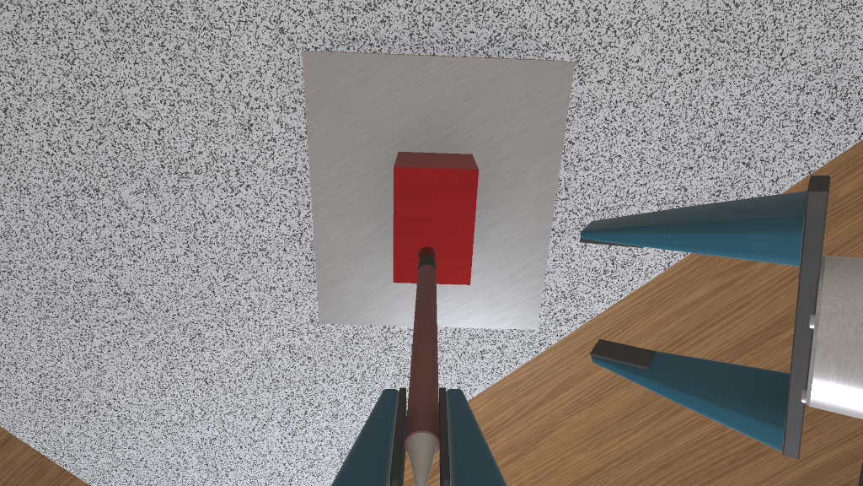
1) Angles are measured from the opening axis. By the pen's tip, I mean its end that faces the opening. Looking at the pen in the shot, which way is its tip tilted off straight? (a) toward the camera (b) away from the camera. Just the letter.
b
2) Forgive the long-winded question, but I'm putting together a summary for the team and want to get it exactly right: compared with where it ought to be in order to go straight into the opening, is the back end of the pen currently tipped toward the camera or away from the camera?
Toward
